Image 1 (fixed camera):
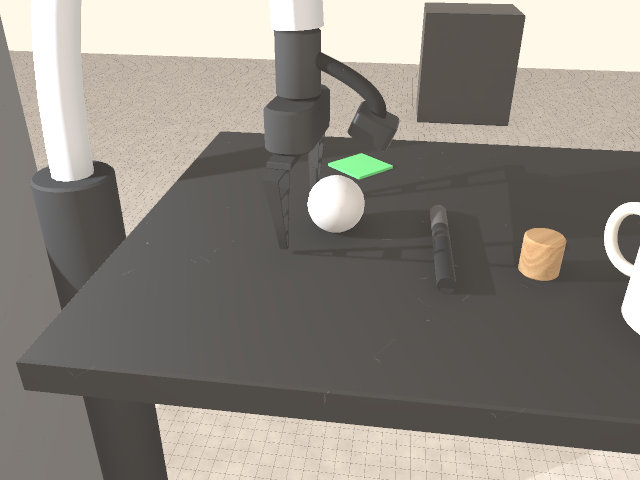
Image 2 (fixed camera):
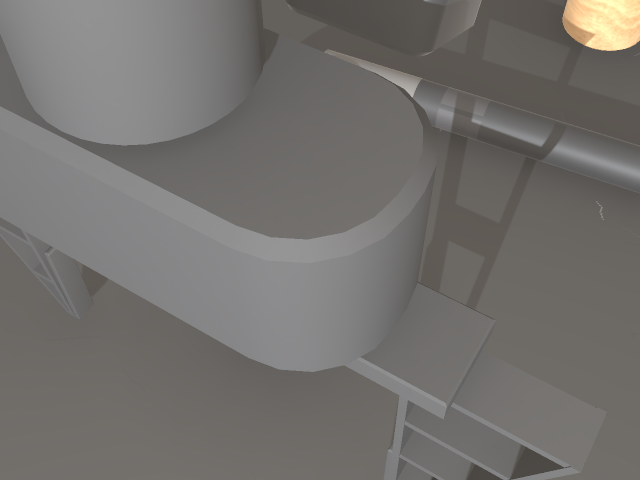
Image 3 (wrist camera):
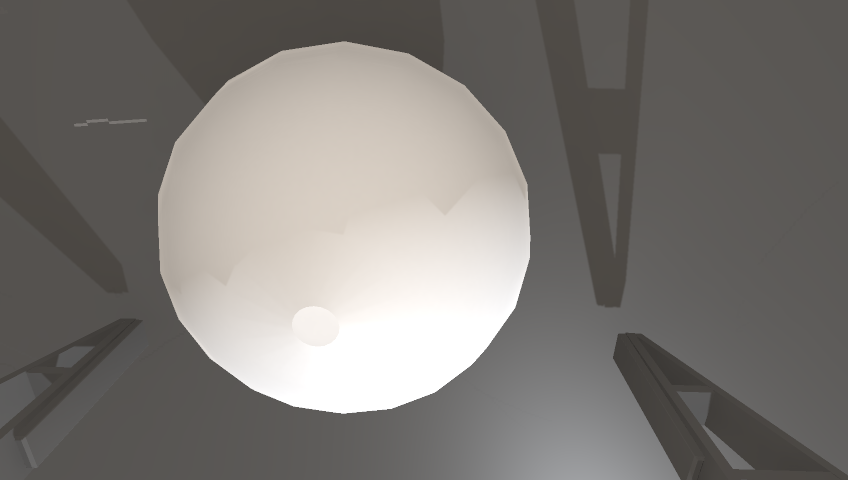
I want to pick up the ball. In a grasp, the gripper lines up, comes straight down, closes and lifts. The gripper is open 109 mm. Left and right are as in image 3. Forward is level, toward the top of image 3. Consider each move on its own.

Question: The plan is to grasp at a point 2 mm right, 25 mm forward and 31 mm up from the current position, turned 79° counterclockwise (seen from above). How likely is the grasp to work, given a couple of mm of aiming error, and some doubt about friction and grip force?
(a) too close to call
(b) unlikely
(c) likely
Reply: a

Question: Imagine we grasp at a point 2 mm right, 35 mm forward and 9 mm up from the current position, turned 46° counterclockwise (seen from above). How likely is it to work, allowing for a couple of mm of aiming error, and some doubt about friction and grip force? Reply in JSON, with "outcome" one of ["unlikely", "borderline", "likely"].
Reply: {"outcome": "likely"}

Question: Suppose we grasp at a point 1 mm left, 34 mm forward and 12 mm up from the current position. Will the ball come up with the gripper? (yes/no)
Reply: yes

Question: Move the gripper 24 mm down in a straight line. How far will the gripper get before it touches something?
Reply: About 6 mm
